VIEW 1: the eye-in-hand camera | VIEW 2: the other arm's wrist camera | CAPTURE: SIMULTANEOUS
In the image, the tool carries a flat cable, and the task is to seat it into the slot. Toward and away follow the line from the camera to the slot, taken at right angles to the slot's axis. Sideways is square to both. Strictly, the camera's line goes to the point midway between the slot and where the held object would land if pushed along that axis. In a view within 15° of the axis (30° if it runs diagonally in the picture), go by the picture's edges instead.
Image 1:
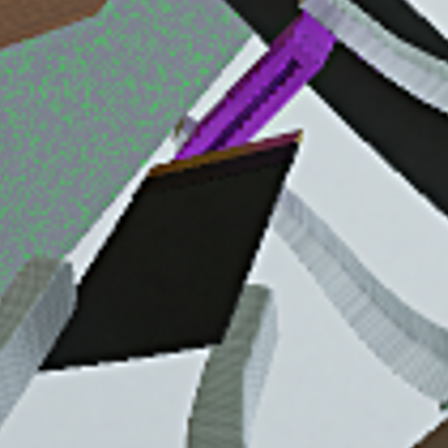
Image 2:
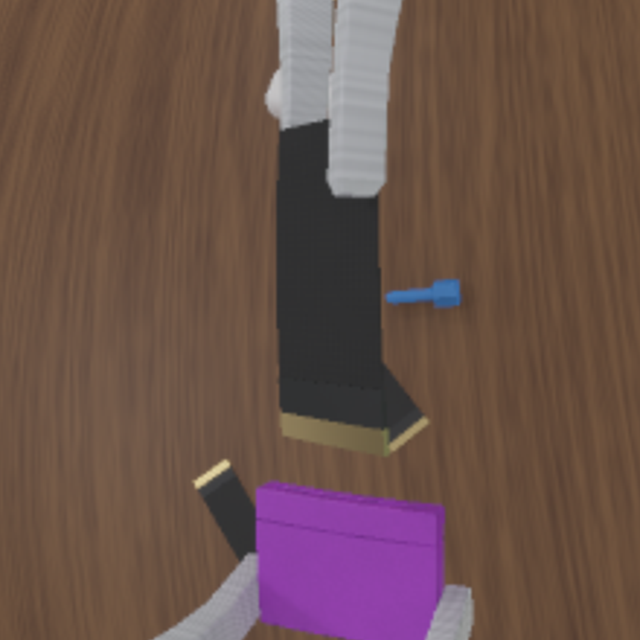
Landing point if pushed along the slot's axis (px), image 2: [331, 496]
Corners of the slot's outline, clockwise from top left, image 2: [274, 487], [278, 485], [426, 506], [424, 508]
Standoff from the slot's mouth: 8.5 mm
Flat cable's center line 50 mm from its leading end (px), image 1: [122, 351]
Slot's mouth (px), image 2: [348, 497]
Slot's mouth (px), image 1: [243, 116]
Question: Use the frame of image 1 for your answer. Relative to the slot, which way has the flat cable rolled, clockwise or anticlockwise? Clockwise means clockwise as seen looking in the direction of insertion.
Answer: Clockwise
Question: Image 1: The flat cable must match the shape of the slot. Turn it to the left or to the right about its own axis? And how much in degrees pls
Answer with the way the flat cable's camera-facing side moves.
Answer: Left, 28 degrees
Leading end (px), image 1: [225, 151]
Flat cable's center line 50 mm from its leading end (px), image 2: [326, 129]
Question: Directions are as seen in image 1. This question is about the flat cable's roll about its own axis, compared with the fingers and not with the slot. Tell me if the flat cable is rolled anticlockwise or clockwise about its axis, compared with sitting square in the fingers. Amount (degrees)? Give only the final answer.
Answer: Anticlockwise, 20 degrees
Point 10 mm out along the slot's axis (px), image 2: [349, 437]
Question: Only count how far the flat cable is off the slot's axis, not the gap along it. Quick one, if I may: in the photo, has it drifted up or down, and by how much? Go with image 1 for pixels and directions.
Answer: Down, 2.6 mm
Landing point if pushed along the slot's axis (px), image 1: [237, 132]
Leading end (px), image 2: [331, 445]
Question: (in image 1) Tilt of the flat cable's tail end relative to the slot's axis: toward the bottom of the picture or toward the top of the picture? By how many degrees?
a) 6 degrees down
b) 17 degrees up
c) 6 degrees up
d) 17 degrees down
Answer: a
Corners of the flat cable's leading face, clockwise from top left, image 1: [151, 165], [301, 128], [304, 135], [154, 172]
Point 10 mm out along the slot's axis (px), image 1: [229, 138]
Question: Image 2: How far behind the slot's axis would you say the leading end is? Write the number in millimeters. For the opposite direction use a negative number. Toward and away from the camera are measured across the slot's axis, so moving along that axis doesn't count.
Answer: -0.1
